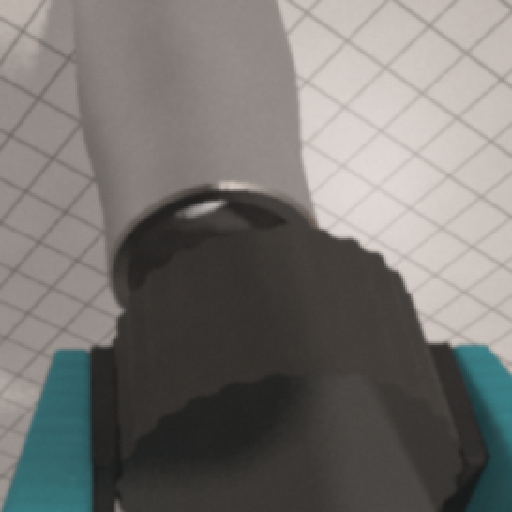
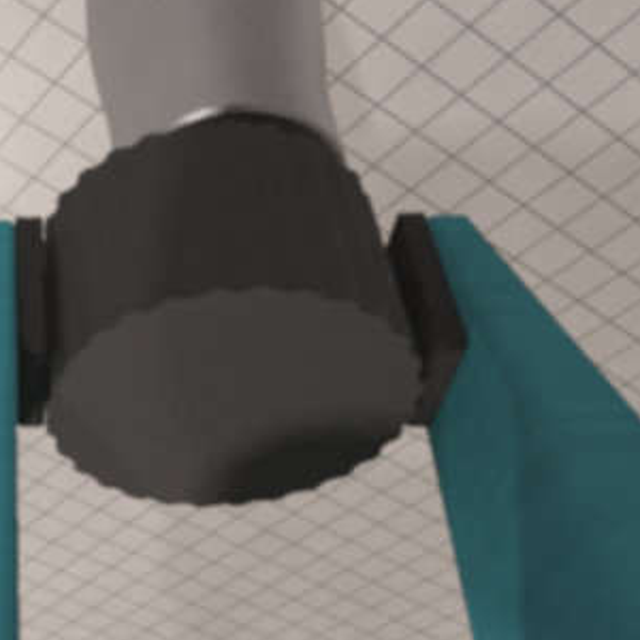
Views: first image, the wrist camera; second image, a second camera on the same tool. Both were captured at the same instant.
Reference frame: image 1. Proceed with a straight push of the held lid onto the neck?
No. Tilt the held lid's back end 4° to the far side, pivoting on its leading end. Move the held lid 3.1 mm left and 2.6 mm to the near side. Then guide it straight on.
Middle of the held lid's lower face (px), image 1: (260, 344)
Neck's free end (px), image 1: (214, 270)
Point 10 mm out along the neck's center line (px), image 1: (226, 343)
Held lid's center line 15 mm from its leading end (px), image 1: (280, 464)
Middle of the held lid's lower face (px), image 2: (202, 247)
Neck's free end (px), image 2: (231, 201)
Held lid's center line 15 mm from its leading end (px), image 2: (224, 383)
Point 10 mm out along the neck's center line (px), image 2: (243, 274)
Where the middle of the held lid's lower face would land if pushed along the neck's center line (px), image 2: (194, 186)
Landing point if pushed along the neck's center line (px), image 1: (248, 282)
